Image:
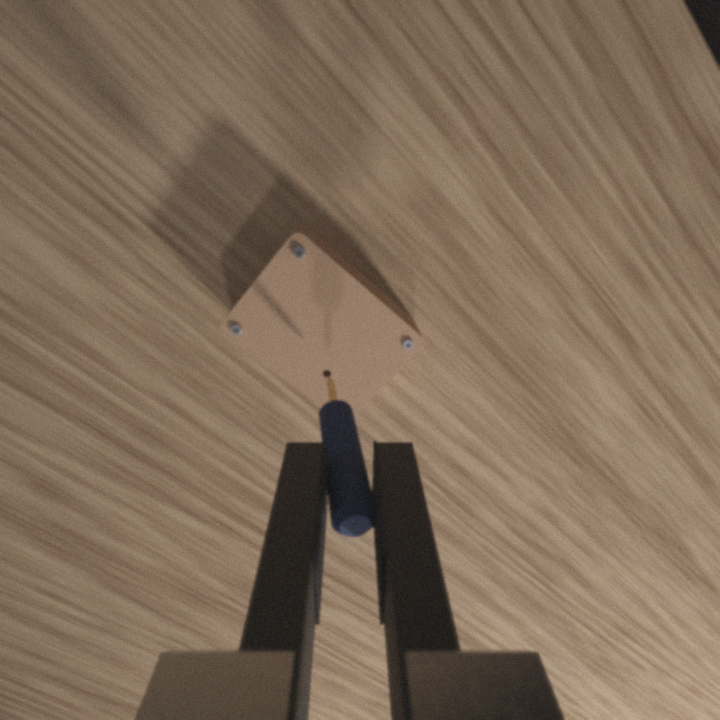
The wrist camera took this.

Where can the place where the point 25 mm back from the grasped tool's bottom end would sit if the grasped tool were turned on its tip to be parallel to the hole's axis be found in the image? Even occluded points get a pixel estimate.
x=328, y=411
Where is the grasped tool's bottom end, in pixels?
x=329, y=376
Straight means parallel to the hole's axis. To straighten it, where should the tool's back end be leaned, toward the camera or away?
It should be leaned toward the camera.
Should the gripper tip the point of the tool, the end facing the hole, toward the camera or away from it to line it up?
Away from it
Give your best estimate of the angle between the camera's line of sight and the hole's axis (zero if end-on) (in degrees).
27
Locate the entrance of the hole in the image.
x=326, y=373
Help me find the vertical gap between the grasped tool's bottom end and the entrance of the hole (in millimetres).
8.0
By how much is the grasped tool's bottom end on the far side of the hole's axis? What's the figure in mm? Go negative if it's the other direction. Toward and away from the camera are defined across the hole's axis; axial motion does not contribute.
-3.0
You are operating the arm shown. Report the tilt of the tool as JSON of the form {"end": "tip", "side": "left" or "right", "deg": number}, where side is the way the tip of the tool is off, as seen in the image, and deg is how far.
{"end": "tip", "side": "left", "deg": 6}
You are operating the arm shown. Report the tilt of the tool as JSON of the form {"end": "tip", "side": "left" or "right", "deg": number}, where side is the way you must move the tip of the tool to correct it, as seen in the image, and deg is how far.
{"end": "tip", "side": "right", "deg": 6}
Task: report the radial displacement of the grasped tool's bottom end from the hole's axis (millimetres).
3.1
